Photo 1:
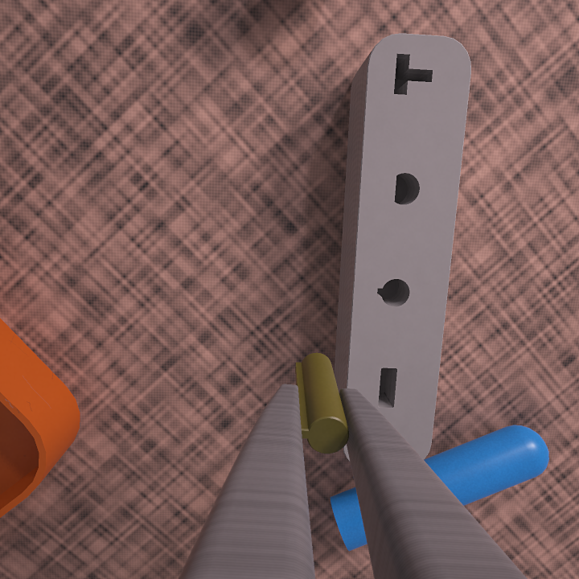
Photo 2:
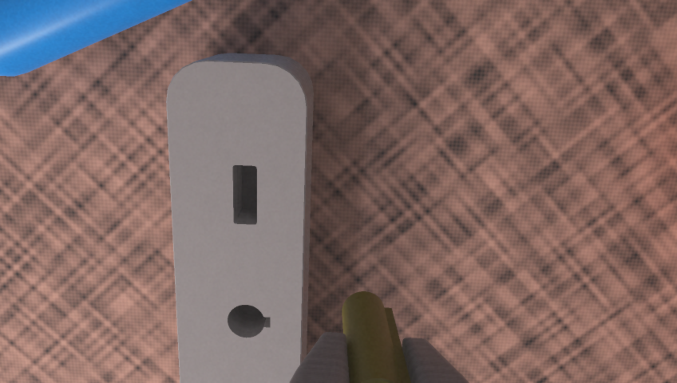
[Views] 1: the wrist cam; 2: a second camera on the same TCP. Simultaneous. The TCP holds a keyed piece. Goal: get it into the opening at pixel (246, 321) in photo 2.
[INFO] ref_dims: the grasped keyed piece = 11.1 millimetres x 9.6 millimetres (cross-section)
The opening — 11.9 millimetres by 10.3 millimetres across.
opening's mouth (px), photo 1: x=395, y=292

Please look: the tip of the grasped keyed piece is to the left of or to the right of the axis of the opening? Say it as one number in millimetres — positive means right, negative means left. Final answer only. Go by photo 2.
28.4

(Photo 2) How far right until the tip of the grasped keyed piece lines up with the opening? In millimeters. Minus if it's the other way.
-28.4
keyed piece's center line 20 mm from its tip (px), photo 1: x=321, y=400
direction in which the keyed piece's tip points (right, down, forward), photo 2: [-0.02, -0.24, 0.97]
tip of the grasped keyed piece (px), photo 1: x=316, y=366
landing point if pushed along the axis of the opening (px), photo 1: x=308, y=340
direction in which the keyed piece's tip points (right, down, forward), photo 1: [-0.02, -0.24, 0.97]

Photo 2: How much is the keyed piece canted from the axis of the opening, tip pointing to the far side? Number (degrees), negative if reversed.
3

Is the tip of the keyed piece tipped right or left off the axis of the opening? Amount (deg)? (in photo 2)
2° left

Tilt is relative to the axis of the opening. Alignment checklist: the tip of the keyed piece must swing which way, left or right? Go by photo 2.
right

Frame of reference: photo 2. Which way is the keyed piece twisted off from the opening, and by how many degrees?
Clockwise, 3°

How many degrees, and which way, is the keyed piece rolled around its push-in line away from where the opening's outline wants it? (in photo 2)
3° clockwise.
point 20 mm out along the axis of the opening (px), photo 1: x=414, y=306
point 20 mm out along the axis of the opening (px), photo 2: x=232, y=363
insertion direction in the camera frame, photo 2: [0.01, -0.29, 0.96]
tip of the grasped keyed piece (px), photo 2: x=363, y=310

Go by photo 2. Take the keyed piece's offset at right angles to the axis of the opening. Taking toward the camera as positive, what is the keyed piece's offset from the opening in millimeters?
22.1 mm

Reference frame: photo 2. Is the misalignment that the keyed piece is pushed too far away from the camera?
No
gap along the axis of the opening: 24.7 mm
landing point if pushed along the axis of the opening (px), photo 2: x=360, y=264
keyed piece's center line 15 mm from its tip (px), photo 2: x=368, y=343

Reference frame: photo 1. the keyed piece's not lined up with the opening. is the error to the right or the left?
to the left

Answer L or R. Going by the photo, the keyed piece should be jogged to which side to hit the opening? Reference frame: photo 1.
R
